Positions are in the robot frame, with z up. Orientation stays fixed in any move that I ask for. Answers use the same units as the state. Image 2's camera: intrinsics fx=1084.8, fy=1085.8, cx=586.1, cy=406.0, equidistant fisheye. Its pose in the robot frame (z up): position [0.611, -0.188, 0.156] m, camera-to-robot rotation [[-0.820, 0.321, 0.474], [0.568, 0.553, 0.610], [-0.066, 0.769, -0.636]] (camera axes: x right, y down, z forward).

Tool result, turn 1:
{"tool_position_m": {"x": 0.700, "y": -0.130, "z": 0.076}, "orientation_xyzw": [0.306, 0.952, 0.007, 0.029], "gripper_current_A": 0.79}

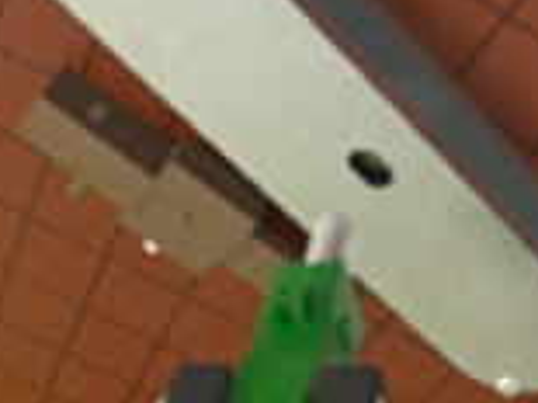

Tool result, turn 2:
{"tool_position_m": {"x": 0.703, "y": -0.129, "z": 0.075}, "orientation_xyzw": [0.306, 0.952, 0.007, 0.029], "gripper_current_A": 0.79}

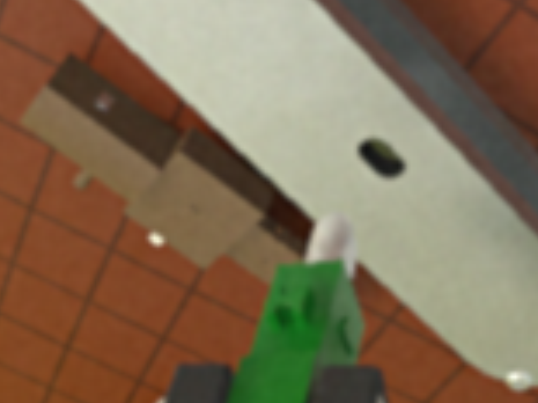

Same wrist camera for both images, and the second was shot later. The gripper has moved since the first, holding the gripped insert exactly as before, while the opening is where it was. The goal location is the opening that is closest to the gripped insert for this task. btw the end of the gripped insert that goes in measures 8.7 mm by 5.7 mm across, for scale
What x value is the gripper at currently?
0.703 m
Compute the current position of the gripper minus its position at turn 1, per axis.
{"x": 0.003, "y": 0.001, "z": -0.001}
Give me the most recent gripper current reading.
0.79 A
